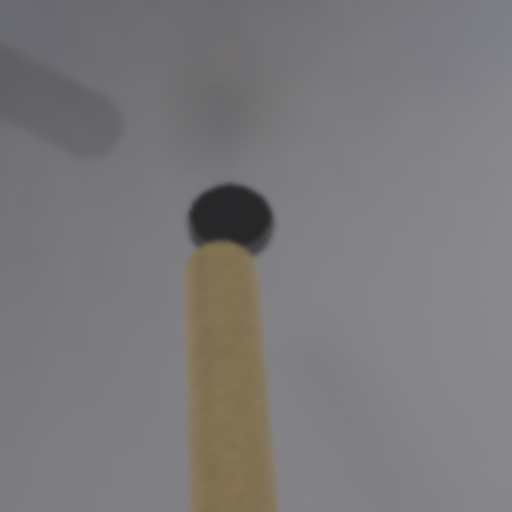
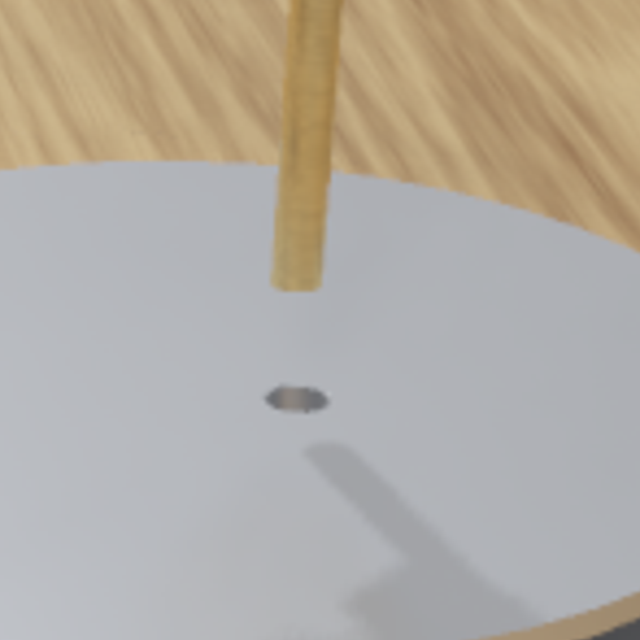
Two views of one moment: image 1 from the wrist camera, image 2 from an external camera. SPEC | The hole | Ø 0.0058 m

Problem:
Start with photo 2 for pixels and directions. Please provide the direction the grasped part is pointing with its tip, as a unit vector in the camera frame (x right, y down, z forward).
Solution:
[0.03, 0.88, 0.47]
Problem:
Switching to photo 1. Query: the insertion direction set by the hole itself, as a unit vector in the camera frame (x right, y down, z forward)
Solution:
[0.00, -0.43, 0.90]
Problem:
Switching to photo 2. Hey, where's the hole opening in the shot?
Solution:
(297, 398)
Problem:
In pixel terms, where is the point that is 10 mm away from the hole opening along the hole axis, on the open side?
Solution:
(304, 298)
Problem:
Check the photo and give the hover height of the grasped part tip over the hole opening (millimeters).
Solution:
12.2 mm
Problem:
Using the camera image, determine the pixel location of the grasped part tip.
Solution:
(296, 283)
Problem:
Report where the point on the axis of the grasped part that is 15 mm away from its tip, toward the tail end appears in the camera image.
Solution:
(307, 123)
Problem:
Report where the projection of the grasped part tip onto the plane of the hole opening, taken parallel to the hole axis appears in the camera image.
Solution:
(287, 407)
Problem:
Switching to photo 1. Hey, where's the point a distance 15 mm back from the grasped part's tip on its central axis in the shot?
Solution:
(227, 400)
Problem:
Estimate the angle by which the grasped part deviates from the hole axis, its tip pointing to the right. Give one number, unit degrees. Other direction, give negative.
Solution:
-2
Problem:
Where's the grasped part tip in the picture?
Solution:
(220, 274)
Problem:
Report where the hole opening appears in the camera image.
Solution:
(230, 225)
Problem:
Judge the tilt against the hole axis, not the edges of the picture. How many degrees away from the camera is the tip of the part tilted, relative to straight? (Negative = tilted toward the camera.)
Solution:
-3°
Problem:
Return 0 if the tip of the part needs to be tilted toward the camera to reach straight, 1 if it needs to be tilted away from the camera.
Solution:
1
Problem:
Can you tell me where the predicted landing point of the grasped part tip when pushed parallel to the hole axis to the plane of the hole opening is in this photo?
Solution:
(223, 197)
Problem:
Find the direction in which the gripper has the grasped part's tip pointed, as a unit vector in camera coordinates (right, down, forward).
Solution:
[-0.04, -0.48, 0.88]
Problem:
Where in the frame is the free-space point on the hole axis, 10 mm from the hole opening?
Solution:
(228, 289)
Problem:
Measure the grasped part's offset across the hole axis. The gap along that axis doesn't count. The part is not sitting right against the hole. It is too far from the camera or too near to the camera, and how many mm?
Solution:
Too near to the camera, by 2.0 mm.
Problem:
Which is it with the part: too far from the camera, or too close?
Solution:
Too close to the camera, 2.0 mm.
